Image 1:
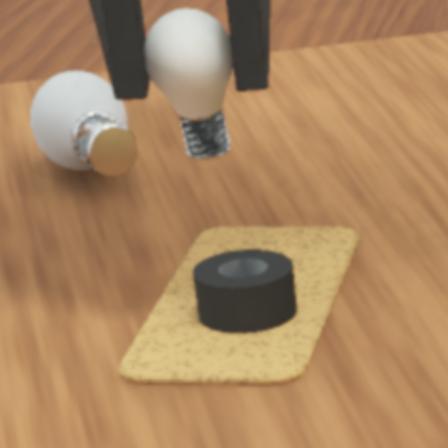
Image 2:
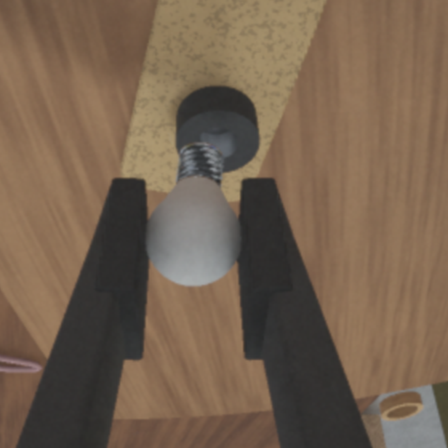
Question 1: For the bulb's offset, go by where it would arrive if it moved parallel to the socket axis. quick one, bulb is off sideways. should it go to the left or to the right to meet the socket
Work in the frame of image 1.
to the right

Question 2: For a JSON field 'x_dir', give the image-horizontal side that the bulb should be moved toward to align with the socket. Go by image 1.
right

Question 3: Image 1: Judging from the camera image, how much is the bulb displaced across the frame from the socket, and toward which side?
5.2 mm toward the left

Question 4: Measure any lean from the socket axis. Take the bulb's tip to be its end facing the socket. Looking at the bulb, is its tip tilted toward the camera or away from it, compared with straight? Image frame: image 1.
away

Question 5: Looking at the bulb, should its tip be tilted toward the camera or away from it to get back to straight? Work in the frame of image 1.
toward

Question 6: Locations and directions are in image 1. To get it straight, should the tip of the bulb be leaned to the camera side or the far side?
Lean it 7° to the camera side.

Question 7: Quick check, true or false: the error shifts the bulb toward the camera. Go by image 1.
False

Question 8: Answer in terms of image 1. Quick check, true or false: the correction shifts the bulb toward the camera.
True

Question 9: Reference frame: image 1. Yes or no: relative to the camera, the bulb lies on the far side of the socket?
Yes

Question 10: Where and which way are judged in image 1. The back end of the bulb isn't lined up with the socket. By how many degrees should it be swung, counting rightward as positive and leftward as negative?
+5°

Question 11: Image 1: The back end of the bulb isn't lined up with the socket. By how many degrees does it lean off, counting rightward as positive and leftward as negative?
-5°

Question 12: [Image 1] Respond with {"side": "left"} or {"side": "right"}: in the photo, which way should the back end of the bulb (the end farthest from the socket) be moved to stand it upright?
{"side": "right"}
